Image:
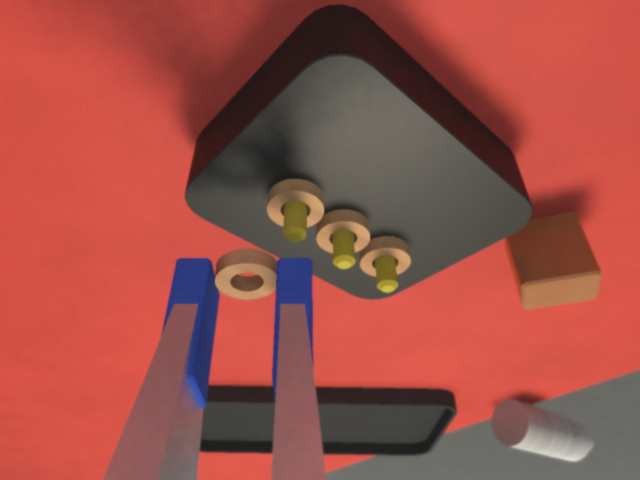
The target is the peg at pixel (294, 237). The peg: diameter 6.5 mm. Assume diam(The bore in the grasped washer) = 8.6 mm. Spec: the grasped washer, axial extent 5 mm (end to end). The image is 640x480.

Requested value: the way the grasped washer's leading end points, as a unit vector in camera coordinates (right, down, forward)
[-0.05, -0.77, 0.64]

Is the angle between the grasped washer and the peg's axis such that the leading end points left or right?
Left

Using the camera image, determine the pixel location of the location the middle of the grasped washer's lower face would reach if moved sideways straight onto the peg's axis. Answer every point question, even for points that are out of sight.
(293, 265)

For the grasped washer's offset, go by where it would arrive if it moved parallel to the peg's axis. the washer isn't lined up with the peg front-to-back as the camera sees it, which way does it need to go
forward, toward the camera

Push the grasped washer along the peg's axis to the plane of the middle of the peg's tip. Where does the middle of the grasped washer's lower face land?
(250, 239)

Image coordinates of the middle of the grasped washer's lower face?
(247, 266)

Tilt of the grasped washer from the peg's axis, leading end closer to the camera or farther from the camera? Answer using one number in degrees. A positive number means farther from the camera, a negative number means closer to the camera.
1

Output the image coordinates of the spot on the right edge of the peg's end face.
(301, 238)

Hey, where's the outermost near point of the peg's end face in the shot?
(295, 233)

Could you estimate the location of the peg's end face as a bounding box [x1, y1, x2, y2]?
[287, 233, 301, 242]
